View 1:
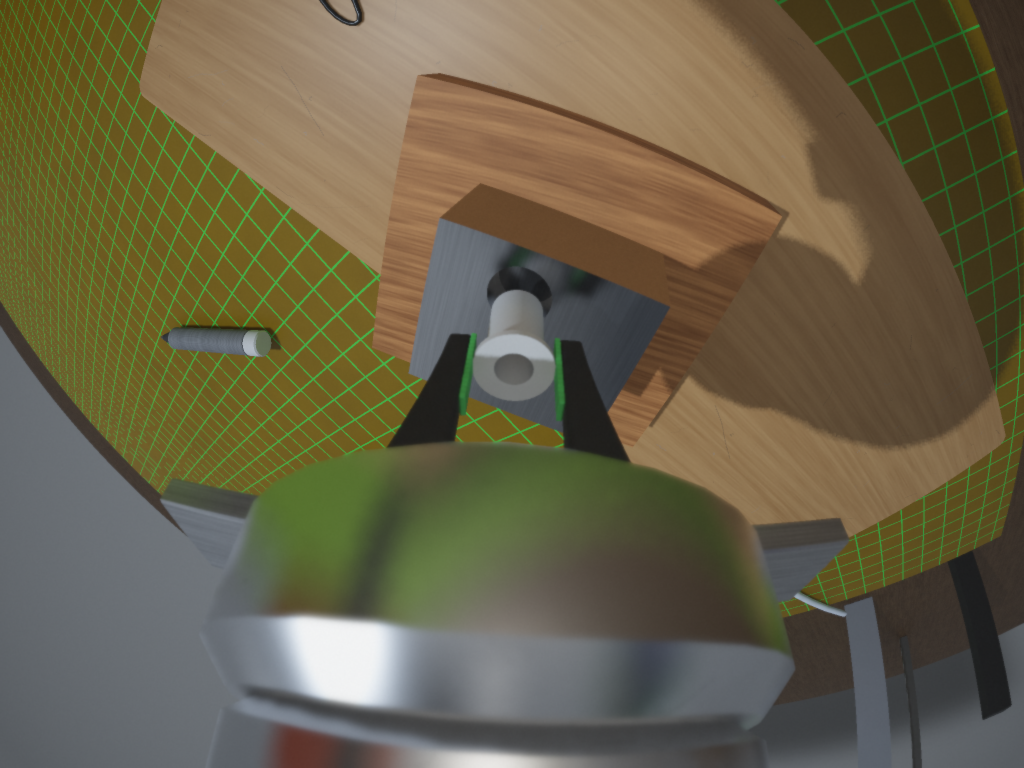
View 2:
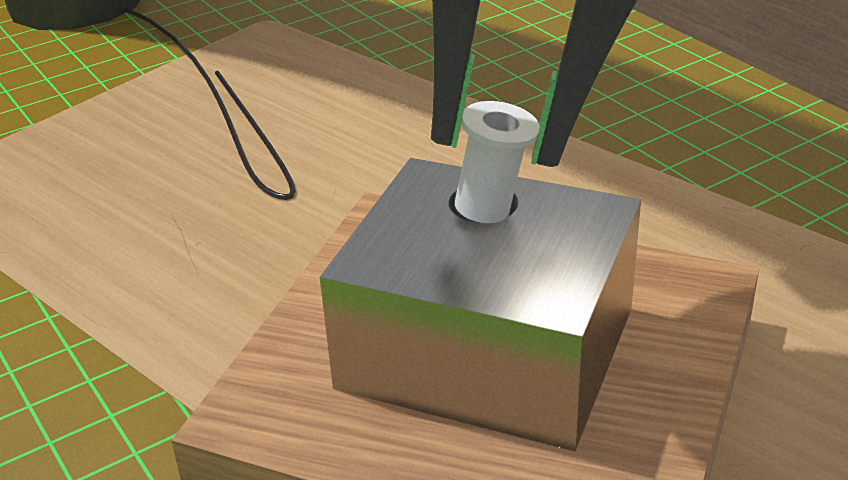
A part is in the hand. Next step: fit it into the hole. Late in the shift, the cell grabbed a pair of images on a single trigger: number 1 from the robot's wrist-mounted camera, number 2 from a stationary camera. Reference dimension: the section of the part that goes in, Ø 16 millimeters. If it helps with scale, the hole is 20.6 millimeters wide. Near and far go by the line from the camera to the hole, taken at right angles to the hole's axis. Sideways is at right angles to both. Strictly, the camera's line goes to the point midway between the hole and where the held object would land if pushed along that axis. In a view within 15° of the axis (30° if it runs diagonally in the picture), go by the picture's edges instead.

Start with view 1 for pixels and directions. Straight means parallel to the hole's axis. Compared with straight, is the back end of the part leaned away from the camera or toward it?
Toward the camera

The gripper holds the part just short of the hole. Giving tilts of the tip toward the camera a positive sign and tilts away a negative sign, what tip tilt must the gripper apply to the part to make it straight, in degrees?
+4°

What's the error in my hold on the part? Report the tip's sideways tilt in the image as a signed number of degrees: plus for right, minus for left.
-10°

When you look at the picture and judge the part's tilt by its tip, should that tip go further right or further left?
The tip should go further right.

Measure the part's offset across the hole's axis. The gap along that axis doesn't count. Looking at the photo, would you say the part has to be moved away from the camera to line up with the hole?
No

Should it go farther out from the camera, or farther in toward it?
Farther in toward the camera, 4 mm.

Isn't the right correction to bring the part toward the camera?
Yes
